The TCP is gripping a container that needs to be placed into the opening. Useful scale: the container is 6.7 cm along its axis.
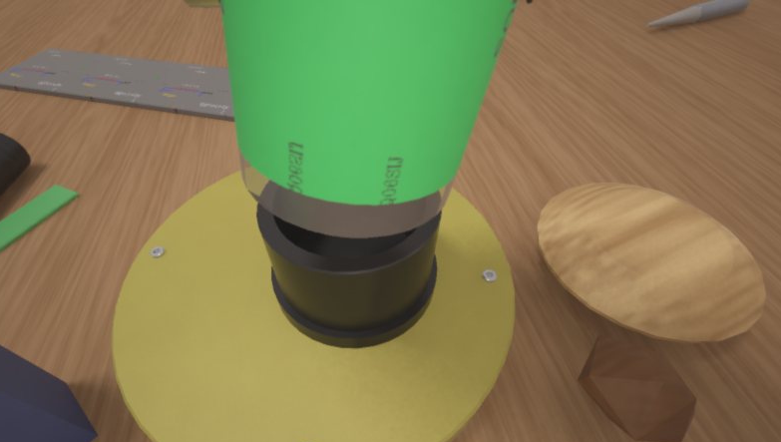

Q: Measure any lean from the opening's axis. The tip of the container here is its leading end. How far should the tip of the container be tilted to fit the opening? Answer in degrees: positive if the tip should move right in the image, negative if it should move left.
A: +9°
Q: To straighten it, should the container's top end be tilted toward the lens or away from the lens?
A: Toward the lens, 5 degrees.
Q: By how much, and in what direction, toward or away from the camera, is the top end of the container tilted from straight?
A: 5° away from the camera
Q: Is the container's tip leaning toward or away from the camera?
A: It's leaning toward the camera.
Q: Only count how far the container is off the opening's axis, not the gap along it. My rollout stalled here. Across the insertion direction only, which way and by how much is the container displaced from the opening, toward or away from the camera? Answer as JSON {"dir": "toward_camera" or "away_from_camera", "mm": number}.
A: {"dir": "toward_camera", "mm": 16}
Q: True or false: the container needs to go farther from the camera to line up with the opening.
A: True
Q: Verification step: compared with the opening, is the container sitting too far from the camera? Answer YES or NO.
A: NO
